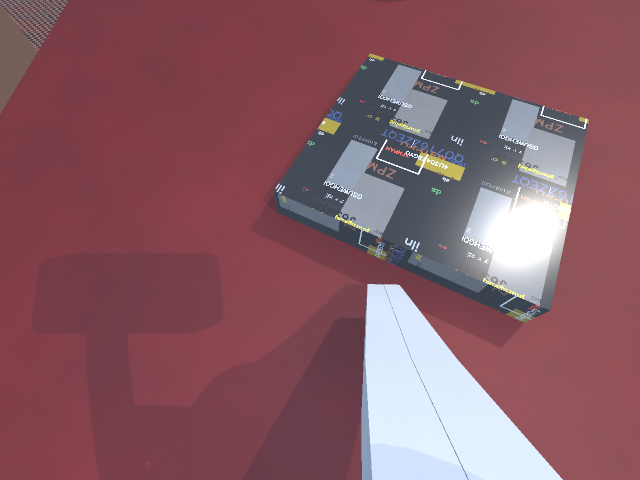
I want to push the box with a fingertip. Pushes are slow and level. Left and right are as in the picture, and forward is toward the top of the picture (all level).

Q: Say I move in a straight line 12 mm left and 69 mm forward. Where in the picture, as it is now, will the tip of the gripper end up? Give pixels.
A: (351, 185)

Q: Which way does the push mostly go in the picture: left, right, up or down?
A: up

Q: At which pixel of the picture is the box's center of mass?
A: (434, 166)

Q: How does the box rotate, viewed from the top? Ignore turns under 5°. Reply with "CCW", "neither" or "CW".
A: CW

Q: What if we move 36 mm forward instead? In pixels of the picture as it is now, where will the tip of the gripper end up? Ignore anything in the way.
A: (376, 233)

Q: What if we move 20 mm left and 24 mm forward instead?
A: (339, 254)
